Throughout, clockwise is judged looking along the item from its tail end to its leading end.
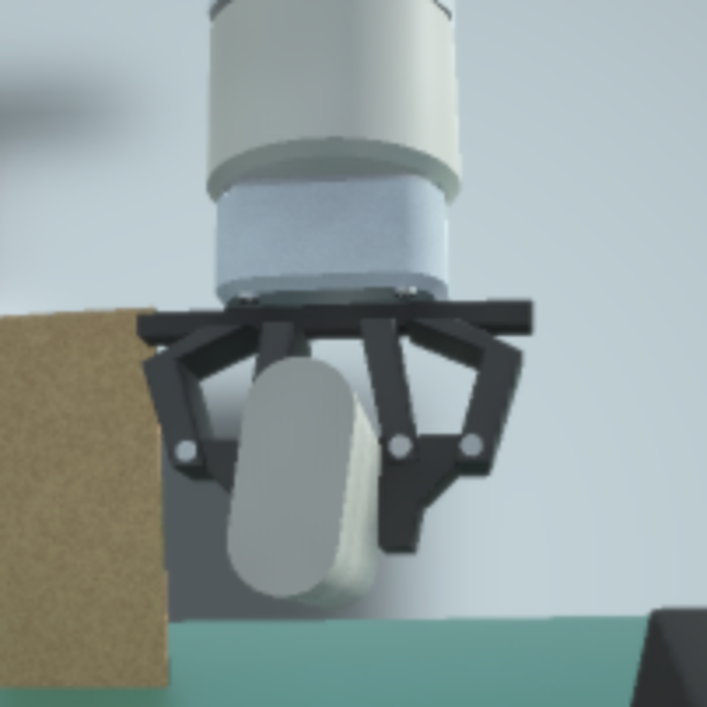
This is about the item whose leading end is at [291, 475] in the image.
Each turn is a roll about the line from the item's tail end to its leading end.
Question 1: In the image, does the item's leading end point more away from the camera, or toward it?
toward
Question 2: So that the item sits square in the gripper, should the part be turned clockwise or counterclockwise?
clockwise
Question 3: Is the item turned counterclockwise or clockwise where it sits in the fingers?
counterclockwise
